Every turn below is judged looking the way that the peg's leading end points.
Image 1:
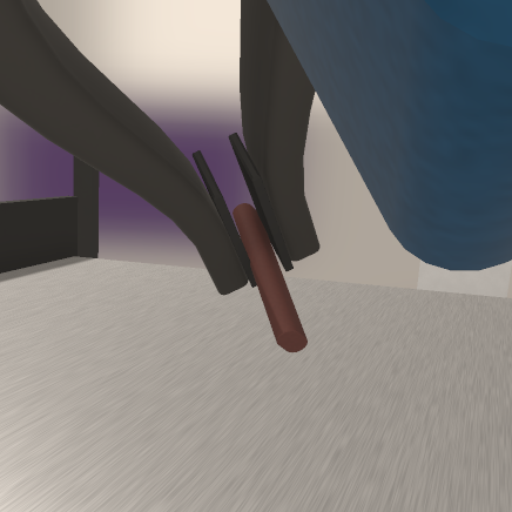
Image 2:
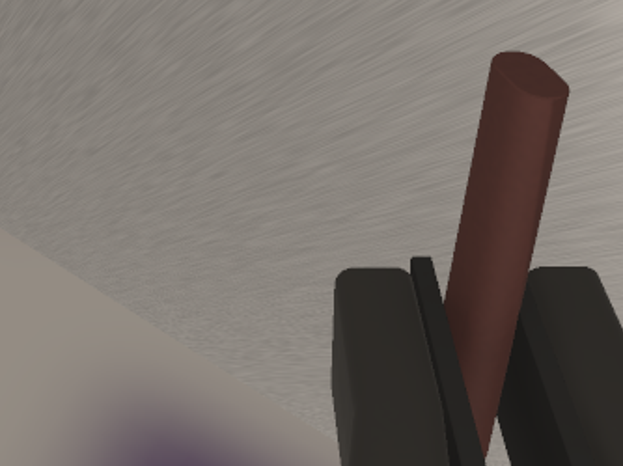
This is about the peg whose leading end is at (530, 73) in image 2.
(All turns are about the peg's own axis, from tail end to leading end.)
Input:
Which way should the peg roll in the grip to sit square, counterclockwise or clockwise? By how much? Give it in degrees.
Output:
counterclockwise, 19.6°

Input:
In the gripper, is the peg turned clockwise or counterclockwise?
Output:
clockwise
